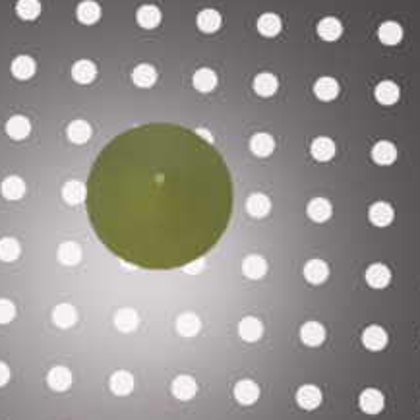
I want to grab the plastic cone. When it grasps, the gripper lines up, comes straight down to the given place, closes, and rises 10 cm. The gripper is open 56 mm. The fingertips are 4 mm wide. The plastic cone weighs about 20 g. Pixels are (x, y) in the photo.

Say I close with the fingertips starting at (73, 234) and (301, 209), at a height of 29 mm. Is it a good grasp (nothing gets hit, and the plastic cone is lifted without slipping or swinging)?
No.
